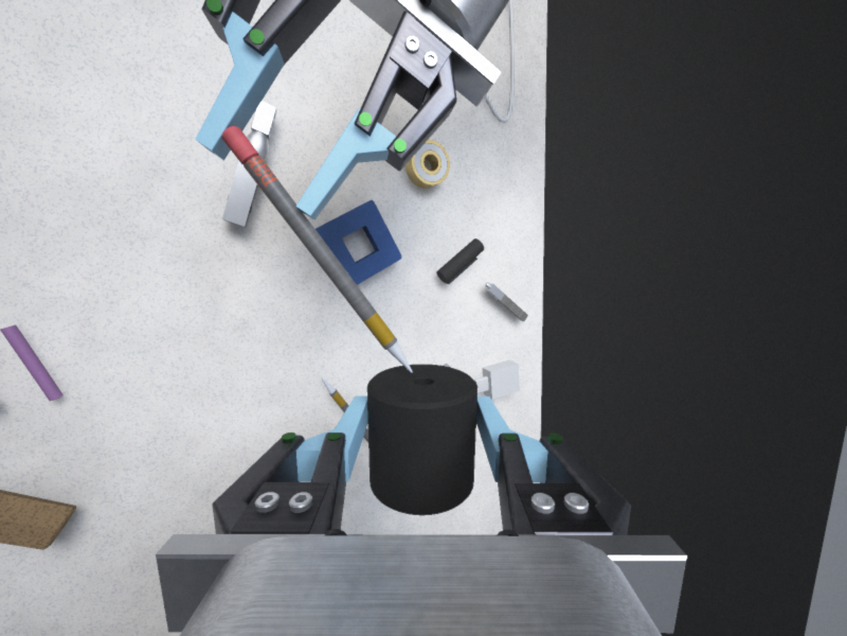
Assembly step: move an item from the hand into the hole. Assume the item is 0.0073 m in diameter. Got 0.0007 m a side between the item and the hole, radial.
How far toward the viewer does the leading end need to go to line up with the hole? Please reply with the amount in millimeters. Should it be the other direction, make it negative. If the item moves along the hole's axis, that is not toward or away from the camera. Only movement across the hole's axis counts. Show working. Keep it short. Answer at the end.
Leading end at (412, 372), hole at (423, 381)
Gap along the axis ≈ 0.4 mm
Pushed straight in, it lands at (412, 373)
Its miss has a component of 7.9 px away from the viewer
Scale that way ≈ 0.81 px/mm
Offset = 7.9 / 0.81 = 9.8 mm
Answer: 9.8
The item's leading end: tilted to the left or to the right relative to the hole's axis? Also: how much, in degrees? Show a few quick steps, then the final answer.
Leading end at (412, 372)
50 mm back along its center line: (345, 284)
If it were straight, that would be at (411, 262)
The difference has a component of 64.7 px to the left
At about 2.36 px/mm, that's 64.7 / 2.36 = 27.4 mm
Its back end leans asin(27.4 / 50) = 33° that way, so its leading end points to the right
Answer: right, 33°
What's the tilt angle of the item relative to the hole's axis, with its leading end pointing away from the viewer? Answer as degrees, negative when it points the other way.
10
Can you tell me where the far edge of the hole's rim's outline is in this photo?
(423, 377)
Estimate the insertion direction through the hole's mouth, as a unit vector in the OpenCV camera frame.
[-0.01, 0.98, 0.19]
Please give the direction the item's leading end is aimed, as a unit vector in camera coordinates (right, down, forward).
[0.54, 0.78, 0.32]
